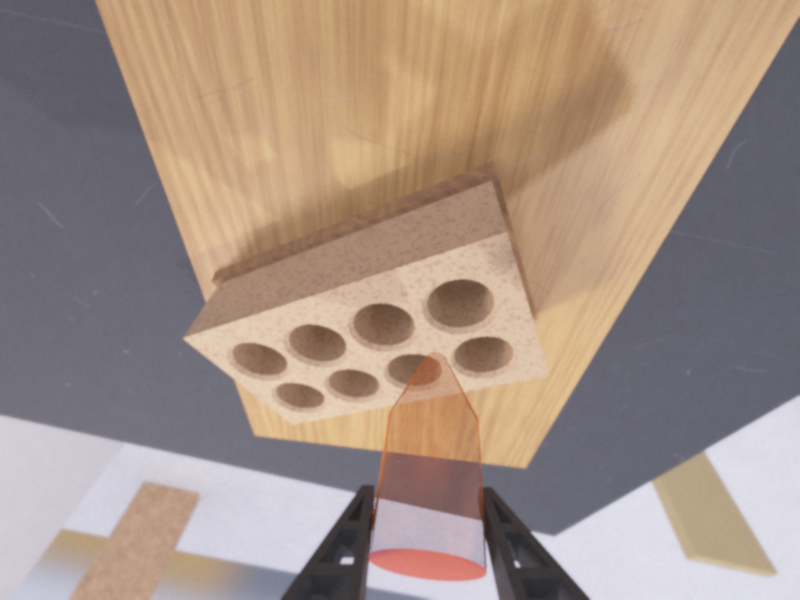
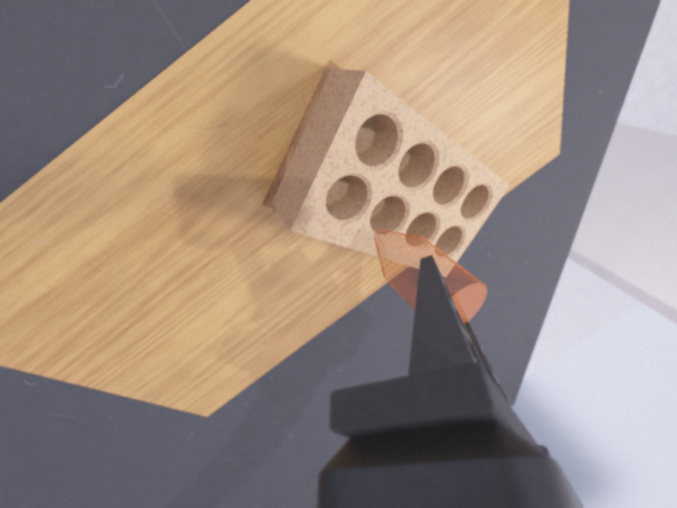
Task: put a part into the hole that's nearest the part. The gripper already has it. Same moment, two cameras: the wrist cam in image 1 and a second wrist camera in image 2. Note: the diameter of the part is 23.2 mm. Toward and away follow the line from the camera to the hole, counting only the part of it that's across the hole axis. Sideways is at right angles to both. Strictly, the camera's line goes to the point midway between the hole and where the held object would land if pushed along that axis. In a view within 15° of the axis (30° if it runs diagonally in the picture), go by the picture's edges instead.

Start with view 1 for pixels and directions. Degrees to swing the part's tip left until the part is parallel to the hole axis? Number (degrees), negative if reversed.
2.9
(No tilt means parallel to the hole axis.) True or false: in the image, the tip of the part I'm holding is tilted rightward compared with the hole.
True
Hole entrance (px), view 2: [348, 199]
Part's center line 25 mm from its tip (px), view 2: [412, 265]
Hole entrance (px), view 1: [460, 308]
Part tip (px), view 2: [379, 235]
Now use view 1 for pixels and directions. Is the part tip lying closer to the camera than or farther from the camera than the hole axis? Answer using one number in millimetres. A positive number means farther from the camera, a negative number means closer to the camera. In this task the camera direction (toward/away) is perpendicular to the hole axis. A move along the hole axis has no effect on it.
-3
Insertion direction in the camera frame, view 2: [-0.43, -0.50, 0.75]
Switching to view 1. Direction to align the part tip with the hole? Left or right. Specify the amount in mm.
9 mm right
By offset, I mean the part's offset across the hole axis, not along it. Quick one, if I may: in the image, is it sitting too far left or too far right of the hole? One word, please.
left
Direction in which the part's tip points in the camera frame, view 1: [0.11, -0.66, 0.74]
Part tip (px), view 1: [436, 358]
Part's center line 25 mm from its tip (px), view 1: [432, 437]
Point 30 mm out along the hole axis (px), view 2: [380, 225]
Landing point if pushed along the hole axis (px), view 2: [354, 214]
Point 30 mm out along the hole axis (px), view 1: [467, 379]
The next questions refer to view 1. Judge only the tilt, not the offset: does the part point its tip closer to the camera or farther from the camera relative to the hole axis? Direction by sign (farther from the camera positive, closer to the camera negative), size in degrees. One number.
1.3
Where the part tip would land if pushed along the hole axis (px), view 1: [434, 302]
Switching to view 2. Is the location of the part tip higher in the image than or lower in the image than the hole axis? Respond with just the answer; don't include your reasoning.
Lower
